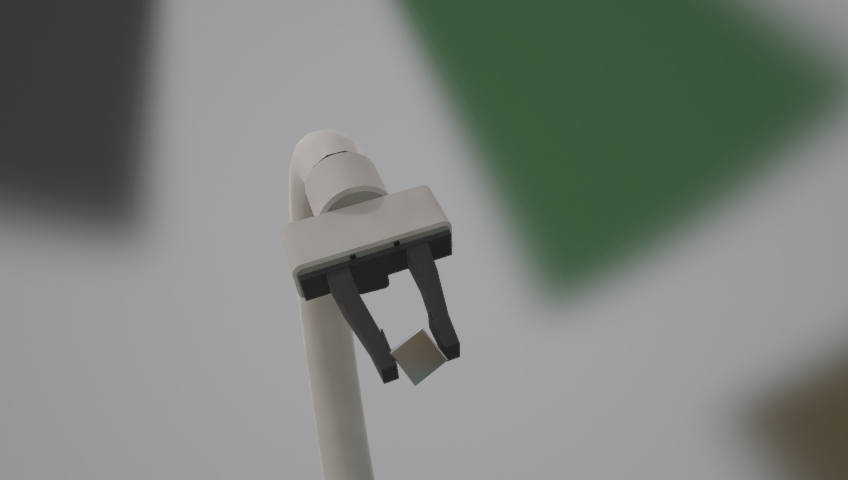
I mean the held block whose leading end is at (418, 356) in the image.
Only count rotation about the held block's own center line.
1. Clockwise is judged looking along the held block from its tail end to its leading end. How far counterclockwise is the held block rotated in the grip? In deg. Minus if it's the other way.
-20

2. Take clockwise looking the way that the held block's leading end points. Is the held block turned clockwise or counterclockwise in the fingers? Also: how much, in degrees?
Clockwise, 20°

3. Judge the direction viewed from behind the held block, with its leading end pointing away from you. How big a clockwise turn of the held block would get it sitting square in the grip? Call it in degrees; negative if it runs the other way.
-20
